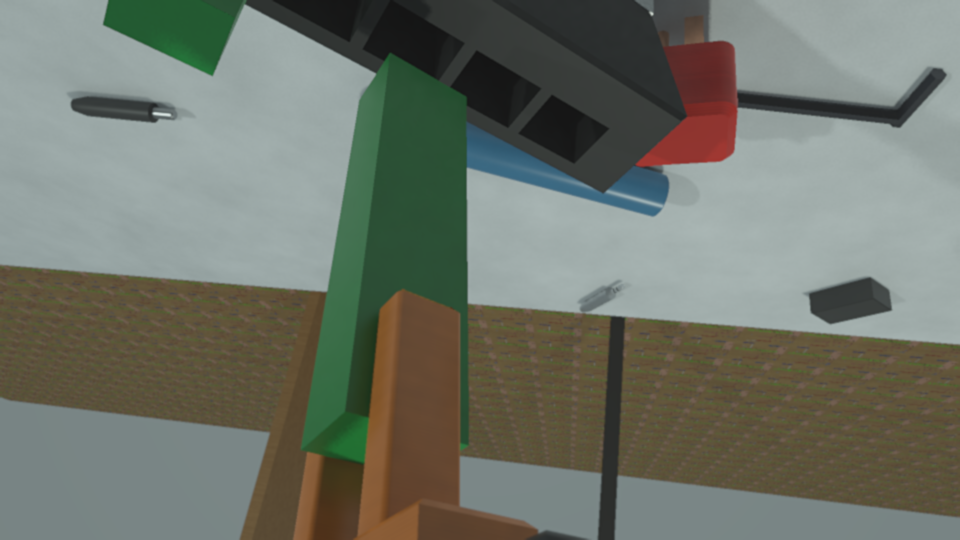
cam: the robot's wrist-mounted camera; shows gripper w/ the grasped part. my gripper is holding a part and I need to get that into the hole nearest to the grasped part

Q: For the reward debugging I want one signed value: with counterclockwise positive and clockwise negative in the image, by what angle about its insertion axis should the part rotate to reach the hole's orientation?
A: 2°
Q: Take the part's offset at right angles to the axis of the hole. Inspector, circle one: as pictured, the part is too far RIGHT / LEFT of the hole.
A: Right
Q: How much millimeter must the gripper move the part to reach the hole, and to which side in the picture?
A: 1.0 mm to the left
